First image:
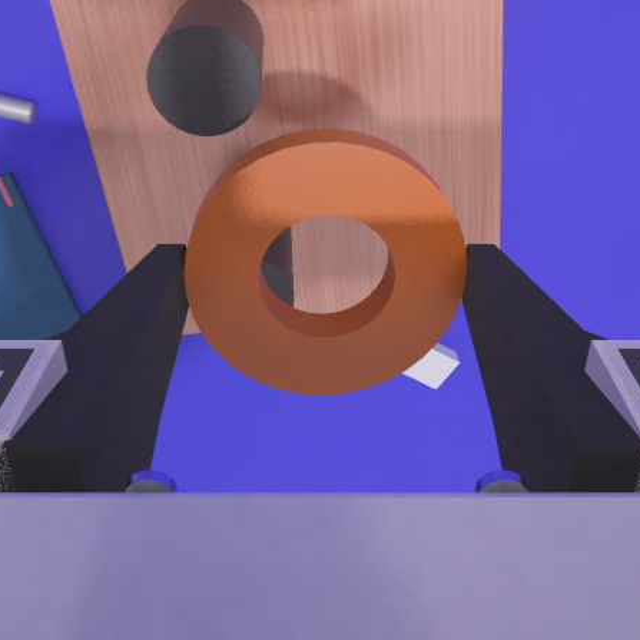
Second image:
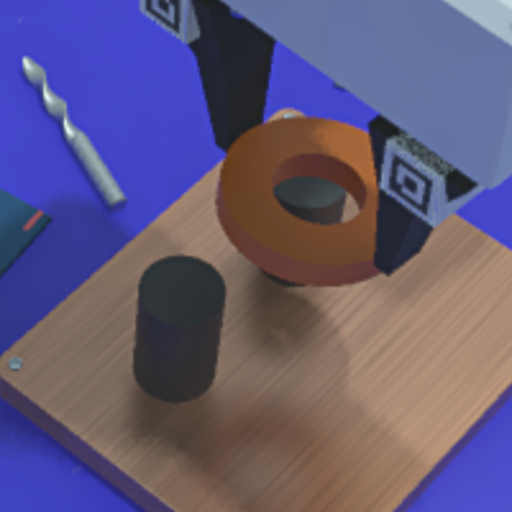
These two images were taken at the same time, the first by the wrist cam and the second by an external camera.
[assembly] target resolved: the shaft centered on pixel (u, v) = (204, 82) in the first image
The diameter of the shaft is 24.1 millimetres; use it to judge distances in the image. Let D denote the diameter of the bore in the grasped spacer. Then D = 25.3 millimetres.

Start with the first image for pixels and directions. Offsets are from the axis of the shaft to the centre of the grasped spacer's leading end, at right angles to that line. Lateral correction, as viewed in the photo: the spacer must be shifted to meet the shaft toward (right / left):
Left

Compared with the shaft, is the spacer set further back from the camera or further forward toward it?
Further back

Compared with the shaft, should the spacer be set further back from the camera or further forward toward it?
Further forward

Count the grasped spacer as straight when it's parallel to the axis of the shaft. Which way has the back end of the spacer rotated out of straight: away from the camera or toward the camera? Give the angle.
Toward the camera, 5°
